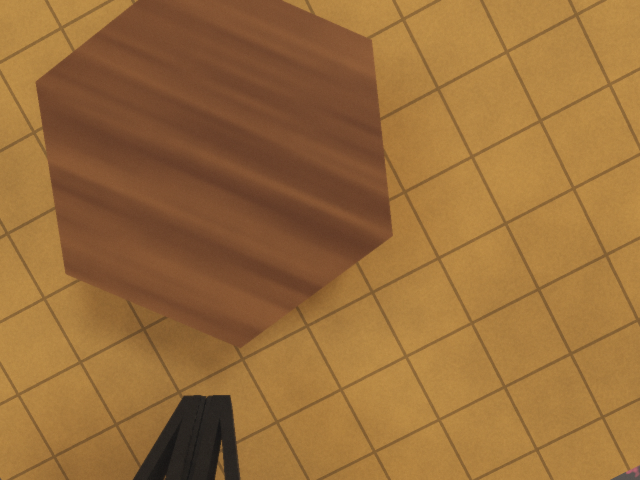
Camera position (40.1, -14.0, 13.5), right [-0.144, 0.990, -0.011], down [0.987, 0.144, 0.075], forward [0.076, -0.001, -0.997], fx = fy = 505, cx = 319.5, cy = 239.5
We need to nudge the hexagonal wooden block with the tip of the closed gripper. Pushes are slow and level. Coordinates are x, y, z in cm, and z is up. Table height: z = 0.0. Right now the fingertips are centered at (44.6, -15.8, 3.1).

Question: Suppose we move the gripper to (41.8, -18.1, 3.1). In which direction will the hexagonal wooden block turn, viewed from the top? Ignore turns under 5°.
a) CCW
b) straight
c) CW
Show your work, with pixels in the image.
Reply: The push goes from (208, 401) to (117, 256).
In the image, it goes mostly up.
The center of mass is at (232, 166). Projected to the push's height, it's at (221, 161).
The push's line passes left of the center of mass.
Pushing up, left of the center of mass, turns it clockwise.
Answer: c
